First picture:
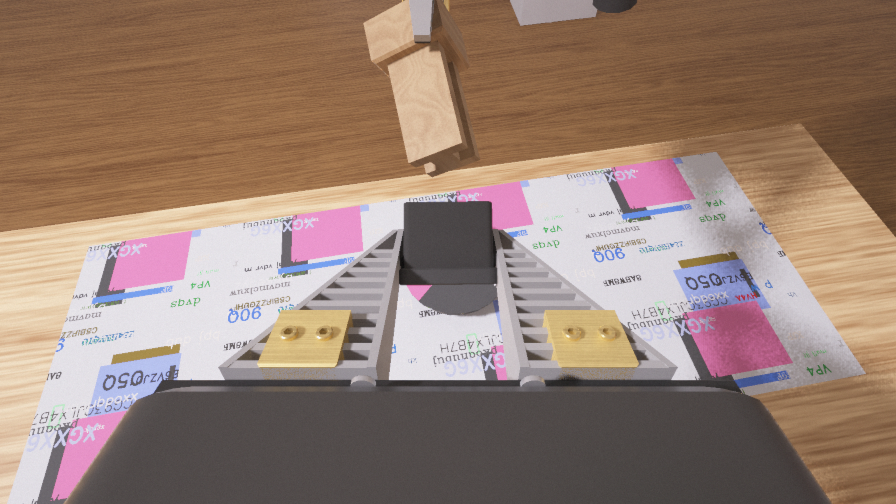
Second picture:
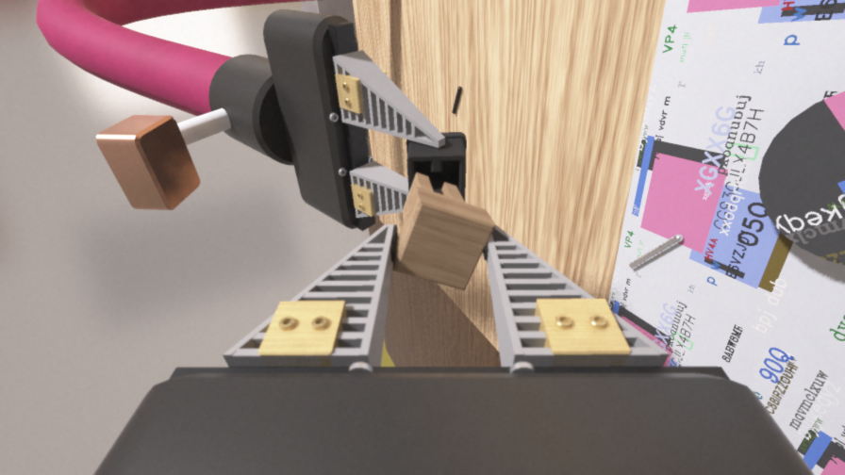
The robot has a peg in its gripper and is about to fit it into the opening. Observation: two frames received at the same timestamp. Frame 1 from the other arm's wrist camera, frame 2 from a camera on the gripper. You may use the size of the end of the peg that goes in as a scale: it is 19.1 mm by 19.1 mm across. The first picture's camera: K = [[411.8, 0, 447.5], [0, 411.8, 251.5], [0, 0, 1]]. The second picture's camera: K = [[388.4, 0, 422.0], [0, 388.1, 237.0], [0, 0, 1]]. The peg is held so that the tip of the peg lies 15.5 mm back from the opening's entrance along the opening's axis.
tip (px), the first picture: [445, 161]
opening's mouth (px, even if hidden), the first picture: [447, 208]
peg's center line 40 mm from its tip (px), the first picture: [421, 57]
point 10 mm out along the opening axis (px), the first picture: [446, 180]
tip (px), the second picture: [428, 198]
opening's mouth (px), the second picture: [436, 182]
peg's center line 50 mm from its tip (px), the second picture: [442, 245]
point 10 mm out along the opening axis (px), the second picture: [437, 192]
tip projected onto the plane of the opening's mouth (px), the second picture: [429, 182]
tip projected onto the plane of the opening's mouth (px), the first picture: [446, 206]
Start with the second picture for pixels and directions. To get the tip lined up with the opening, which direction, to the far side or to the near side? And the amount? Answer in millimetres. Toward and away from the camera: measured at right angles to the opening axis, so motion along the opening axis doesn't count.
far side, 0.2 mm
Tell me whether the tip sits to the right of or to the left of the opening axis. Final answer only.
left
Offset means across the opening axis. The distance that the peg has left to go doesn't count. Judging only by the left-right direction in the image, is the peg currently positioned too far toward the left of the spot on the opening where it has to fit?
Yes
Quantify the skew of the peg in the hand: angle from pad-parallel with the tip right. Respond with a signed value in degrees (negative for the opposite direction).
-6
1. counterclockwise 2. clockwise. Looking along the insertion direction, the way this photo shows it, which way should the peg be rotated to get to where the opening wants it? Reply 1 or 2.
1
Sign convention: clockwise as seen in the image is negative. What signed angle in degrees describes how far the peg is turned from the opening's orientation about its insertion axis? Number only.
-23
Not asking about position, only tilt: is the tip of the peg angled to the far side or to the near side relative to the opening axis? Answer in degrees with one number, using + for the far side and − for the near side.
12
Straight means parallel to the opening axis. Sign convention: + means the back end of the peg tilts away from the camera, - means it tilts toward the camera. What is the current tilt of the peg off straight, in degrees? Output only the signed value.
-12
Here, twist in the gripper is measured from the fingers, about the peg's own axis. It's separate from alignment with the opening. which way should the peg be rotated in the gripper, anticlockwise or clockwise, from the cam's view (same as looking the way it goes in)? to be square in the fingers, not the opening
anticlockwise
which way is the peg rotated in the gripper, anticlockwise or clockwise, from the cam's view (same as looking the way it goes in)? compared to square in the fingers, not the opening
clockwise
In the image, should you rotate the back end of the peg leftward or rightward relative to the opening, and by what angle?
Leftward, 6°
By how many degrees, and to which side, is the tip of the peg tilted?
6° to the left
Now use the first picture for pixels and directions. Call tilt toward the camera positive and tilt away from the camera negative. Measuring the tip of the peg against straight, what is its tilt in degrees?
+6°
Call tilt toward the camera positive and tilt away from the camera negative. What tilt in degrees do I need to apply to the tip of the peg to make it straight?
-6°
